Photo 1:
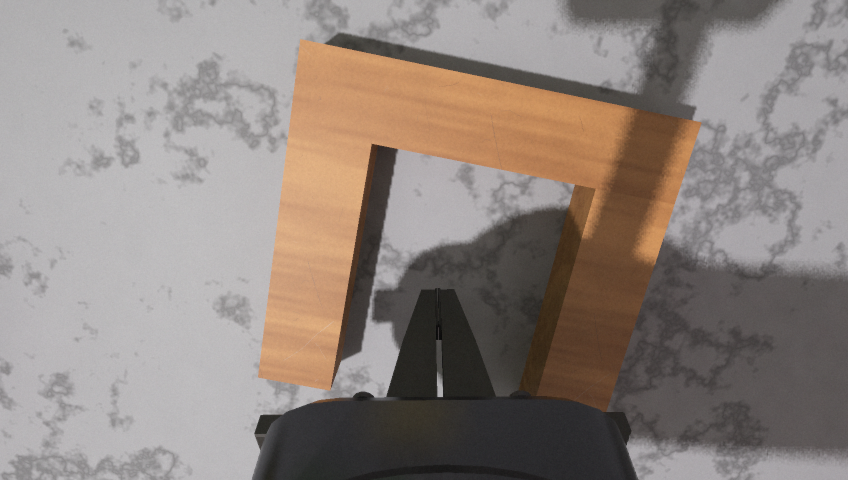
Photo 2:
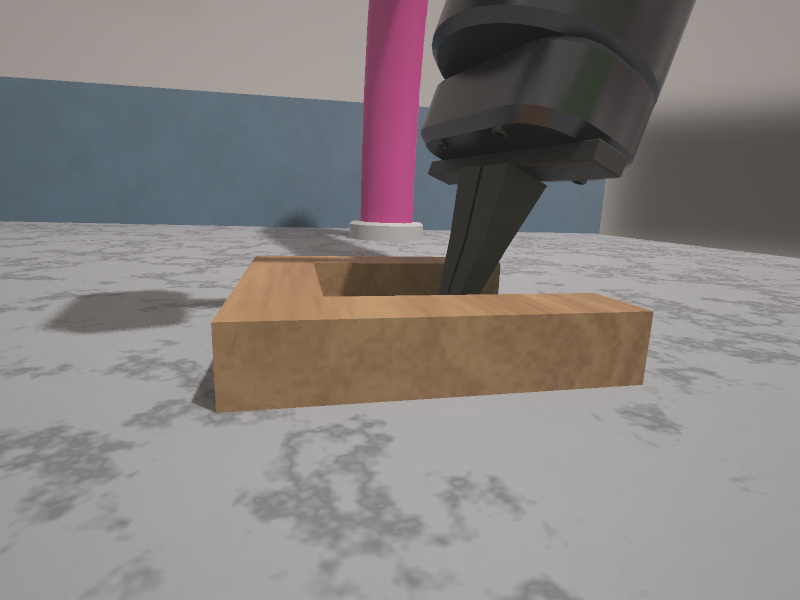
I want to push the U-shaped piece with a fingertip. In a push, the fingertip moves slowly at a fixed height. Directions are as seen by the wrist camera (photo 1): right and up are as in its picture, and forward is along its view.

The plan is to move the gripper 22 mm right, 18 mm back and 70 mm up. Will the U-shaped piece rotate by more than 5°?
No

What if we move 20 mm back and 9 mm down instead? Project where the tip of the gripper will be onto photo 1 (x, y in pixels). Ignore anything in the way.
(439, 333)
